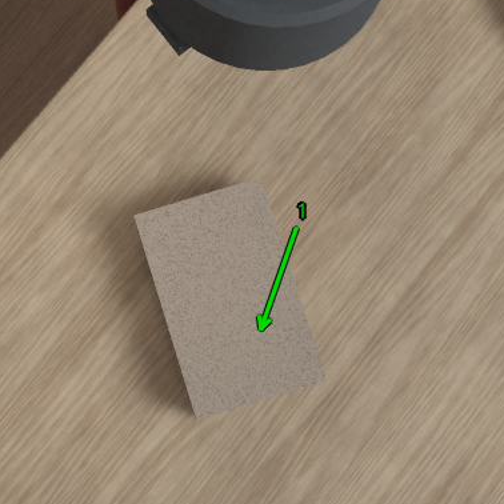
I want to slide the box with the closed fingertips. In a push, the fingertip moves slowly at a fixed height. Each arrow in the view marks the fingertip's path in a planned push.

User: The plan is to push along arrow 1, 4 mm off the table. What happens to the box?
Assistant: It slides, and turns clockwise by about 15° (seen from above).
